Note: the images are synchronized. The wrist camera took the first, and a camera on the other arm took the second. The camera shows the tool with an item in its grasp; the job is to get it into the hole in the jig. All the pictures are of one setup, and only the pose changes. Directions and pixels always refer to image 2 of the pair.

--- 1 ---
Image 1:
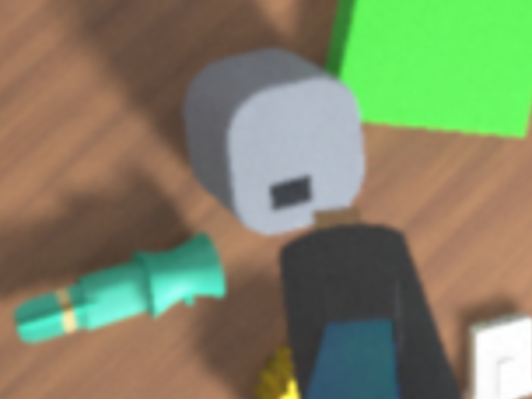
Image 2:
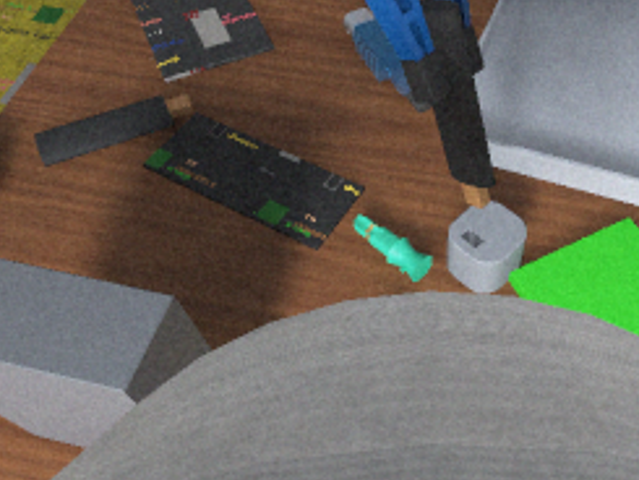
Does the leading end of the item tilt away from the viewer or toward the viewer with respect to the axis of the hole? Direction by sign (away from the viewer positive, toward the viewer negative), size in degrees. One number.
-13
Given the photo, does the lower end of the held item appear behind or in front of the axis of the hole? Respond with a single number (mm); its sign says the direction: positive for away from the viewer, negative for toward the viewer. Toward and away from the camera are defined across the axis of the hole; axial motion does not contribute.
1.8
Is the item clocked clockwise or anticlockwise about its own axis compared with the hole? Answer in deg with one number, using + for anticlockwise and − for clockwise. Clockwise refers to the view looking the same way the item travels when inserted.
0
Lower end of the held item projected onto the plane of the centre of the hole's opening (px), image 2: [474, 235]

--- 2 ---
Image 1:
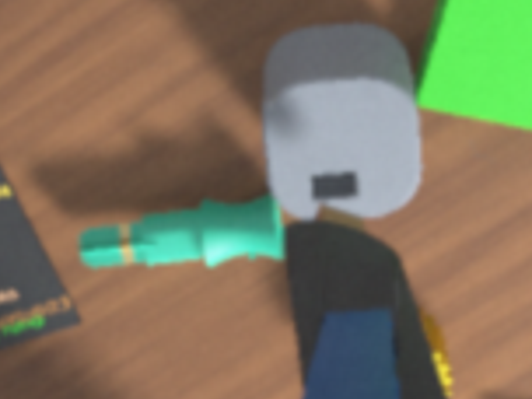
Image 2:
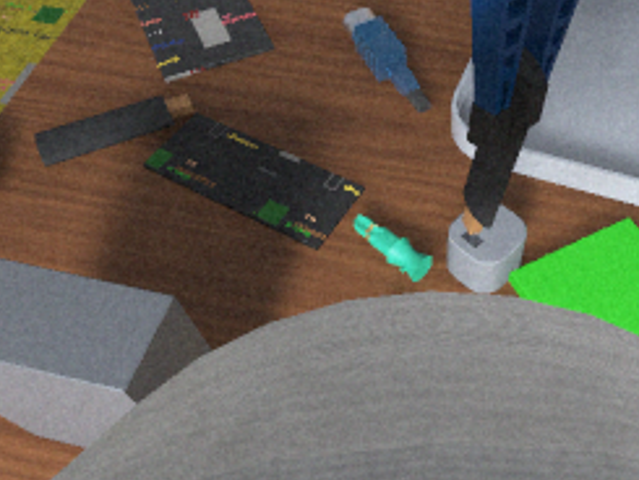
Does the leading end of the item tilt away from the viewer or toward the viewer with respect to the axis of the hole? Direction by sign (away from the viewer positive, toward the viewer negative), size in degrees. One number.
-5
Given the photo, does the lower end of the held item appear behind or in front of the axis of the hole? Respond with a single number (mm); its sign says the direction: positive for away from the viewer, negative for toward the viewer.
-1.4
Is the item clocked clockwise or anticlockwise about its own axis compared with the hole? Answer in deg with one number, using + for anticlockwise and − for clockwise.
-26
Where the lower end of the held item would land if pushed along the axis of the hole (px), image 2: [469, 240]

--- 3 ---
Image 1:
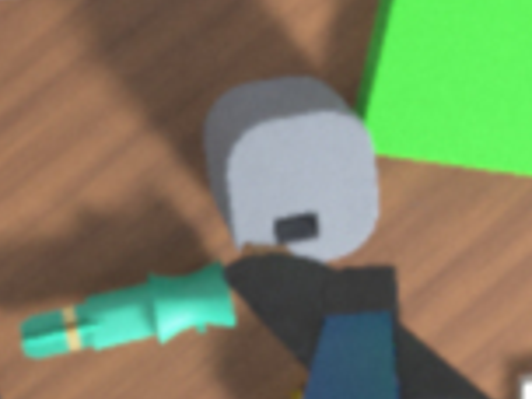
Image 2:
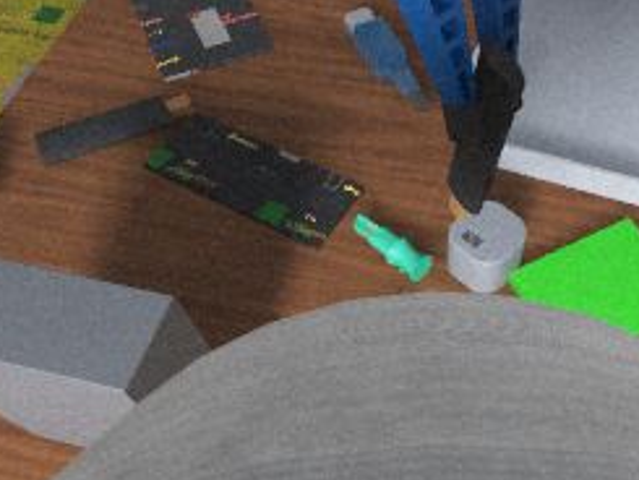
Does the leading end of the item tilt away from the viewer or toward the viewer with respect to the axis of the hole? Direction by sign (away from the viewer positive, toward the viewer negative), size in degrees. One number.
1
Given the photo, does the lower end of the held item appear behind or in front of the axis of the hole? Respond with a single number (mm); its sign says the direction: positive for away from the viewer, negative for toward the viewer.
6.1
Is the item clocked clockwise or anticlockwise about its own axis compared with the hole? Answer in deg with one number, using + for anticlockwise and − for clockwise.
-19
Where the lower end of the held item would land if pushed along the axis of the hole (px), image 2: [457, 226]
